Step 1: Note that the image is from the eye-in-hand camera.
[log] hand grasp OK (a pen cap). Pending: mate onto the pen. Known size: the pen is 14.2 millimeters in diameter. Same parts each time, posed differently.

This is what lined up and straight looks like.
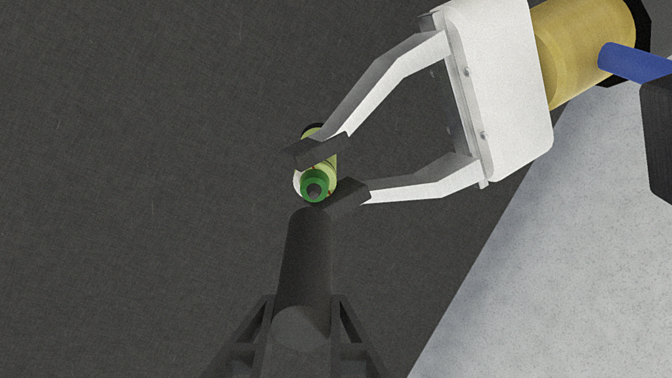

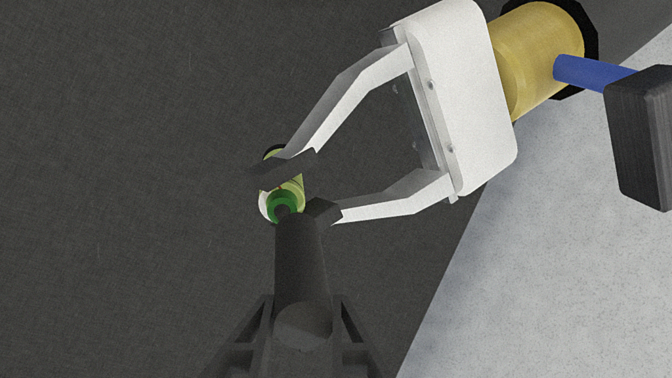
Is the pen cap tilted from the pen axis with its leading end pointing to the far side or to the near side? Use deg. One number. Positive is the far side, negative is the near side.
-1
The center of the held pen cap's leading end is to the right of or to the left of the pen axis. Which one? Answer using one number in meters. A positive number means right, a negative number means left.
0.0057
